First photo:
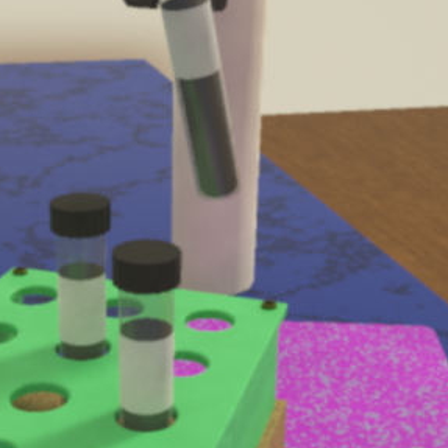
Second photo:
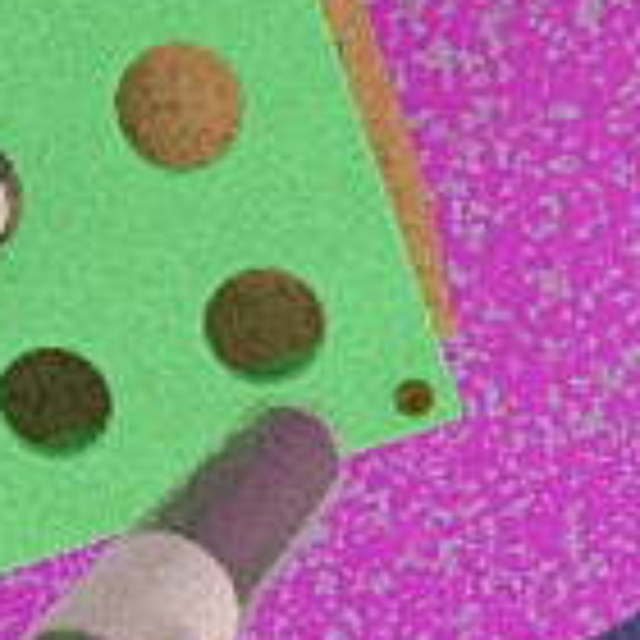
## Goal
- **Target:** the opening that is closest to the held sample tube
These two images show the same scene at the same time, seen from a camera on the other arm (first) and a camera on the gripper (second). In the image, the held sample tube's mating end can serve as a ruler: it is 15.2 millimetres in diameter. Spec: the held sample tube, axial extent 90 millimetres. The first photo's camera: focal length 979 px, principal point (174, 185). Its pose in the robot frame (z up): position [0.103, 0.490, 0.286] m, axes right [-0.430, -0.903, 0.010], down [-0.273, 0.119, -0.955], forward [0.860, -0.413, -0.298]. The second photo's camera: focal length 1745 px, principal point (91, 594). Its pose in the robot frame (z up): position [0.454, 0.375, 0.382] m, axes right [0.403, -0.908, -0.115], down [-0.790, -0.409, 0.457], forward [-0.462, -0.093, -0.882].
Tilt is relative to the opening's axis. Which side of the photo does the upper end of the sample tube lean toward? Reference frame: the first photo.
The left.
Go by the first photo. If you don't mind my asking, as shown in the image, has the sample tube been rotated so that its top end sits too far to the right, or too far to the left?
Its top end sits 11° too far to the left.
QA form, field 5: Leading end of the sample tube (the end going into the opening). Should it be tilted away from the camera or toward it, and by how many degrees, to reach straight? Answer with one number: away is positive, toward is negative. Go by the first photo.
-11°
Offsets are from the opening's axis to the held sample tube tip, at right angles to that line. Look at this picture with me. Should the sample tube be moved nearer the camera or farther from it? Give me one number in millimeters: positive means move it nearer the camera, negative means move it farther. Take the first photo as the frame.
+4 mm
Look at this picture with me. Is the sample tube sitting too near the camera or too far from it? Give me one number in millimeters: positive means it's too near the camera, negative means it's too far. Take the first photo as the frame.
-4 mm
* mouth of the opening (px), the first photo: (208, 319)
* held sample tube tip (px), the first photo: (219, 190)
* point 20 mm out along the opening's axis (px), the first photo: (210, 266)
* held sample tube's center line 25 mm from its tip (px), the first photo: (207, 124)
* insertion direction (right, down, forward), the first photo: [-0.01, 0.95, 0.30]
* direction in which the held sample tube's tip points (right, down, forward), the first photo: [0.18, 0.87, 0.47]
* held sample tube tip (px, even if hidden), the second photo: (289, 452)
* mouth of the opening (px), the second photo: (262, 328)
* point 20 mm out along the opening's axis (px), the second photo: (258, 376)
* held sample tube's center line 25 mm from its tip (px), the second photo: (225, 529)
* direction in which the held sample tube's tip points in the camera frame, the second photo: [0.38, -0.40, 0.83]
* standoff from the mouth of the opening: 46 mm
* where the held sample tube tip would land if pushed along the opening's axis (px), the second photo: (294, 328)
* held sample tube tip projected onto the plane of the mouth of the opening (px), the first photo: (216, 315)
